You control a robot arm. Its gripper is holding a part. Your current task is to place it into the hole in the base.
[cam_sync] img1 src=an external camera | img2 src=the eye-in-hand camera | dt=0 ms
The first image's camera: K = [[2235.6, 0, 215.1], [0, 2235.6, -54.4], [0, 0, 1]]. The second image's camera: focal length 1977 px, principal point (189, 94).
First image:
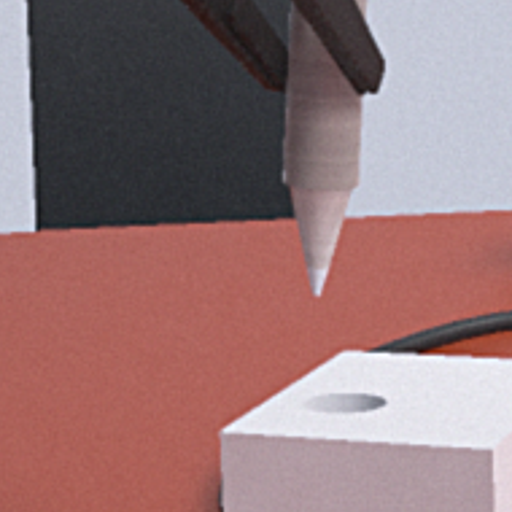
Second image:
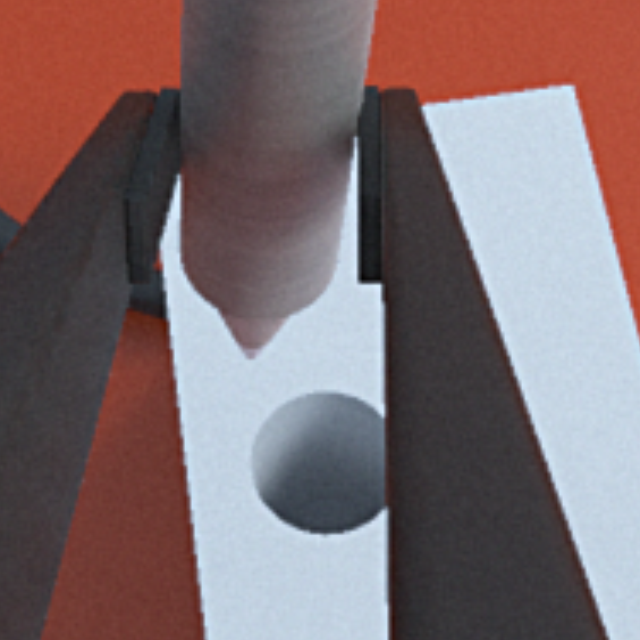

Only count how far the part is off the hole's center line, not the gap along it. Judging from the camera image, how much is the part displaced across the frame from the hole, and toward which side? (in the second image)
5 mm toward the left
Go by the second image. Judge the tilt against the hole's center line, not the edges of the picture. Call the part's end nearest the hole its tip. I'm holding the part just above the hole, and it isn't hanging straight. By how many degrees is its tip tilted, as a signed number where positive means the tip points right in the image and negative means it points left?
-5°
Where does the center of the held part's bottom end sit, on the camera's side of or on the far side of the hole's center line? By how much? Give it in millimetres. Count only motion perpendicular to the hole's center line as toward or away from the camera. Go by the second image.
3 mm to the far side
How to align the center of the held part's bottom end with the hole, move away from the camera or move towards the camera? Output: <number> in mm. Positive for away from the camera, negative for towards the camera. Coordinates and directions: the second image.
-3
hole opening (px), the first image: (344, 403)
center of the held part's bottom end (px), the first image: (316, 294)
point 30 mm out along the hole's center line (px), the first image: (337, 201)
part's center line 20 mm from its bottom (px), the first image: (322, 162)
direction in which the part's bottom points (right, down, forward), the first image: [-0.04, 1.00, 0.08]
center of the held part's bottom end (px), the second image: (250, 353)
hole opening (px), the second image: (326, 461)
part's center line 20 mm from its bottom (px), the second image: (260, 226)
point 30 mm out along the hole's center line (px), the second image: (316, 295)
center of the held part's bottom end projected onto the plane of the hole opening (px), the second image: (260, 432)
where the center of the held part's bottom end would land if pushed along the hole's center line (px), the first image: (320, 395)
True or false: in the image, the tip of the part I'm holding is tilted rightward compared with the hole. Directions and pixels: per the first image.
False
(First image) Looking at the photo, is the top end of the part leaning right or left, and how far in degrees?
Right, 5°
